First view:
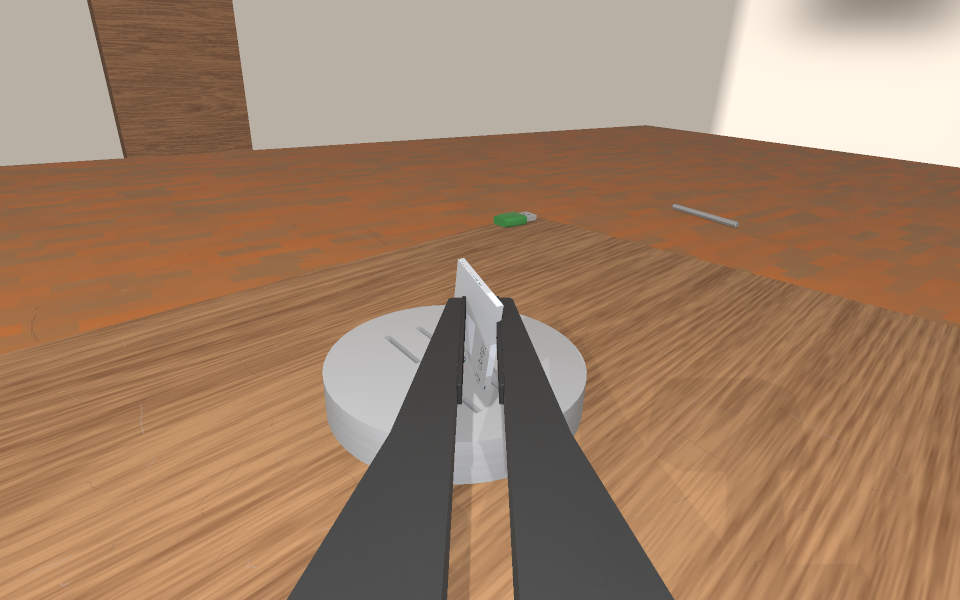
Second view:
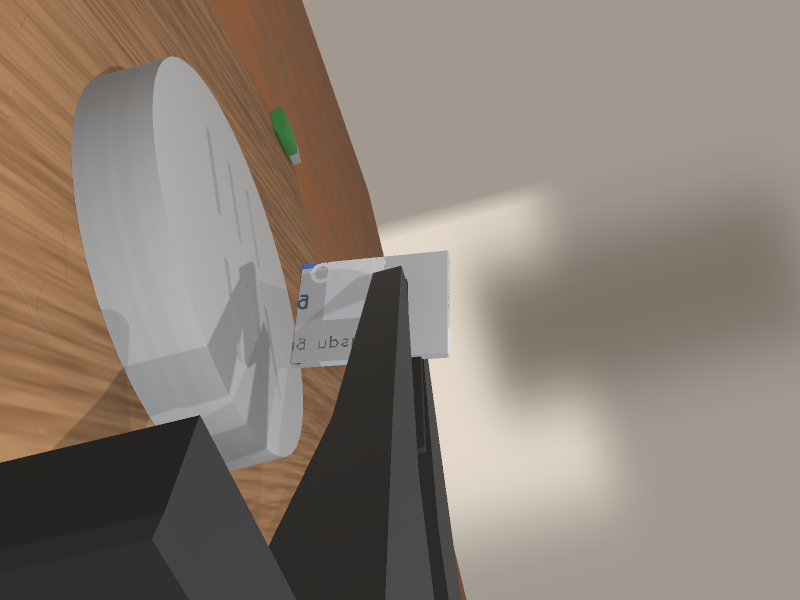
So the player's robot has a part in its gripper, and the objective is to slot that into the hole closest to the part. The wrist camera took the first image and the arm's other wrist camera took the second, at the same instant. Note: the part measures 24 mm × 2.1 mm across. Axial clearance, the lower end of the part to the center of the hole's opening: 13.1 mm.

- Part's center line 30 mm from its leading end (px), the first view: (478, 286)
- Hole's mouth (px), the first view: (456, 393)
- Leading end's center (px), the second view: (297, 314)
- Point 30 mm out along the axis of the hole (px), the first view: (458, 311)
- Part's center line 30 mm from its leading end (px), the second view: (439, 302)
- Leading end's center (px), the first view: (469, 364)

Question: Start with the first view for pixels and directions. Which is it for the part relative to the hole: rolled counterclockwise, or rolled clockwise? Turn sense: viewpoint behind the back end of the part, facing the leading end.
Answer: Clockwise

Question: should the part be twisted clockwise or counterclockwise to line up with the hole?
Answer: counterclockwise
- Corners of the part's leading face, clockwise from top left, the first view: (450, 341), (455, 339), (489, 389), (483, 391)

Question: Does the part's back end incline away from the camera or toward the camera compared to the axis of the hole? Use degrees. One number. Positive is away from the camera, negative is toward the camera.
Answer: -13

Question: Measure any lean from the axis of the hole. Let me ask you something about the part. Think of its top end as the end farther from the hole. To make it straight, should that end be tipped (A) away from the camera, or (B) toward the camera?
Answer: A

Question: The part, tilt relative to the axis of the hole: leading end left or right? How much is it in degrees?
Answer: Left, 4°
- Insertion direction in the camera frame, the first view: [-0.03, 0.91, 0.41]

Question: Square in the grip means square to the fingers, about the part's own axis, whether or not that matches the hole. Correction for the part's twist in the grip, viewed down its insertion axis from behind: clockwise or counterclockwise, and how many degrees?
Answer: Clockwise 27°

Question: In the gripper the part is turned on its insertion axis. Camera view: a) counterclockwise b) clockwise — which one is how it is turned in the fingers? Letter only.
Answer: a
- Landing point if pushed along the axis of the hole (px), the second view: (237, 330)
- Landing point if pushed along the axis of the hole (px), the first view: (468, 399)
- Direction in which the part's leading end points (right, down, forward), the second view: [-0.98, 0.08, 0.20]
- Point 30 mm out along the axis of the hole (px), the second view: (370, 272)
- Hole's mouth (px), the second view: (233, 308)

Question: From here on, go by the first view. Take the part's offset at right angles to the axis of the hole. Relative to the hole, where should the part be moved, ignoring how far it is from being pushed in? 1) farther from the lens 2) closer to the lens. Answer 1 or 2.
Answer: 1

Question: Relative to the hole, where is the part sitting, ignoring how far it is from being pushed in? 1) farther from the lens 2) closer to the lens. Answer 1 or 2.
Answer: 2
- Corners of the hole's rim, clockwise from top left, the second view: (223, 256), (228, 261), (242, 364), (238, 360)

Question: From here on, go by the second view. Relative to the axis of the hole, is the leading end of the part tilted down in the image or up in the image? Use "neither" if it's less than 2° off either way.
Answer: Up

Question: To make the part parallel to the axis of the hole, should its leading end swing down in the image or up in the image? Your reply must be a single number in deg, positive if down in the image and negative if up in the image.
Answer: 9
